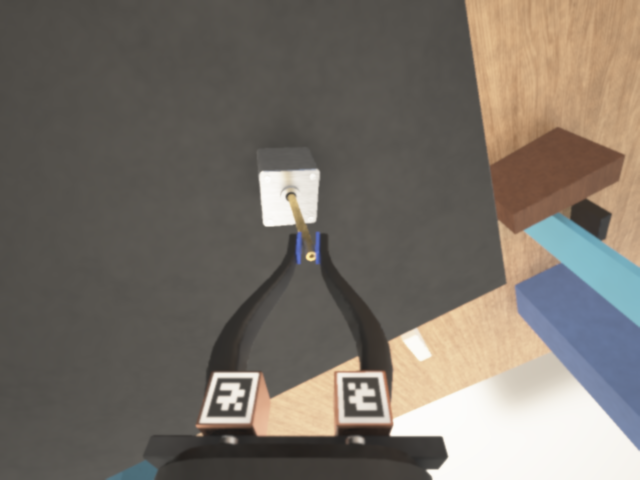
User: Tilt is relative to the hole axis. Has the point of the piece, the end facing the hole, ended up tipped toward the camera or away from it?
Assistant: Away from it
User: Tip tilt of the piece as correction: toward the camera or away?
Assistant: As correction, the tip should be tilted 2.7° toward the camera.
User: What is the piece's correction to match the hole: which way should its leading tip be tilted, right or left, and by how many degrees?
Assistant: Right, 2.1 degrees
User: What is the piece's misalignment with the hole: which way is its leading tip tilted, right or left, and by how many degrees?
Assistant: Left, 2.1 degrees
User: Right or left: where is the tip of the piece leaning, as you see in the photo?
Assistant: left
